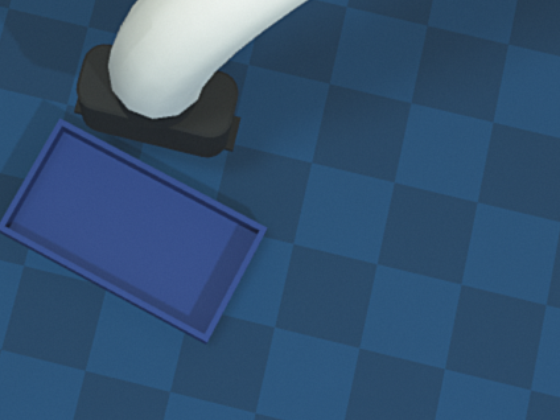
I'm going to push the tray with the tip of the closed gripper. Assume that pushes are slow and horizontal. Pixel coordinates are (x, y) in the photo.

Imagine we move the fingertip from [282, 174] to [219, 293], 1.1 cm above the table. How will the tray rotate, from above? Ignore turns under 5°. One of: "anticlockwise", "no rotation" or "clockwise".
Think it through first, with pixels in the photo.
In the photo, it goes mostly down.
The center of mass is at [132, 231].
The push's line passes right of the center of mass.
Pushing down, right of the center of mass, turns it clockwise.
Answer: clockwise
